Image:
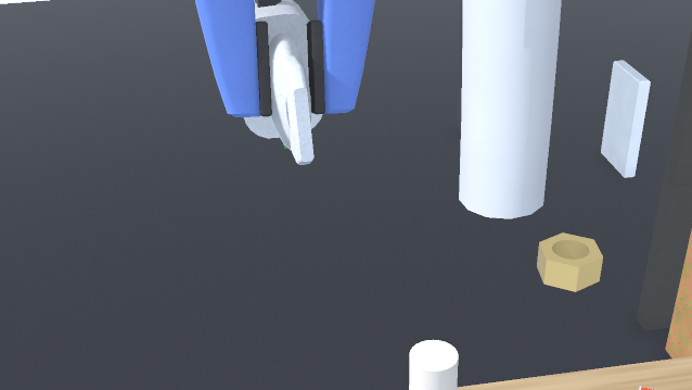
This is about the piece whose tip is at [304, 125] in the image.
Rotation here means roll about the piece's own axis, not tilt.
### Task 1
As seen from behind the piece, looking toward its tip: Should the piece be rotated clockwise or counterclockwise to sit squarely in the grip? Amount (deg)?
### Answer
Counterclockwise, 7 deg

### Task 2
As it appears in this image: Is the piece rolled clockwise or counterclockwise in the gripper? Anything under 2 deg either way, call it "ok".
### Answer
Counterclockwise

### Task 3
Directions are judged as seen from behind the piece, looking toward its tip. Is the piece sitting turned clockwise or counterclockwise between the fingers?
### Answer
Clockwise

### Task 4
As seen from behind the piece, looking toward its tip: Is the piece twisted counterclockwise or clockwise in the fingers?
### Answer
Clockwise
